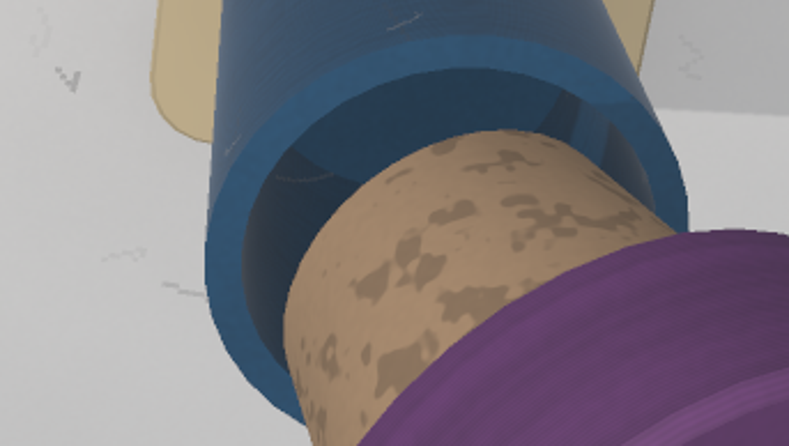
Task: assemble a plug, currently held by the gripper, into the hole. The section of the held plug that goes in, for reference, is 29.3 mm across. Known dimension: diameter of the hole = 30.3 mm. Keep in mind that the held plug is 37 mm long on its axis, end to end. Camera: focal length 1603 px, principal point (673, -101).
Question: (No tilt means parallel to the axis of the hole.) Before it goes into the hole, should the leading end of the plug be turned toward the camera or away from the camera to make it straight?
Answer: away
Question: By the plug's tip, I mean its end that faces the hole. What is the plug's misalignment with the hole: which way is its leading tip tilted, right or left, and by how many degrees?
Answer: Left, 16 degrees
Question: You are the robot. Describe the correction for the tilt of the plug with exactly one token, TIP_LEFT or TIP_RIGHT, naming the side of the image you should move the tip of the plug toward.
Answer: TIP_RIGHT
